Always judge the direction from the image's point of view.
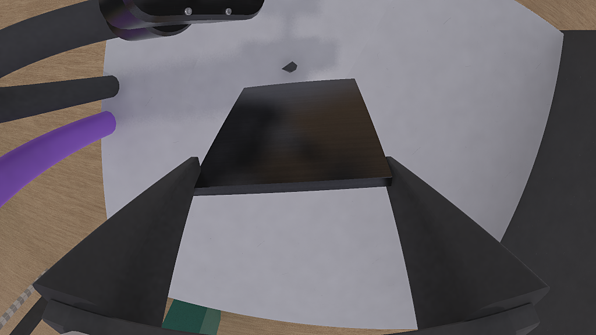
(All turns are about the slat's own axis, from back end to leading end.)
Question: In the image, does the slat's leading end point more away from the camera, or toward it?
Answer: Away
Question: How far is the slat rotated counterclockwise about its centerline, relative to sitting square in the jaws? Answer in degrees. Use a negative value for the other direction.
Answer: +6
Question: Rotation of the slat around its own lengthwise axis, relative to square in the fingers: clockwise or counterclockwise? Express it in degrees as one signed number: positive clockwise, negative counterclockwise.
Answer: -6
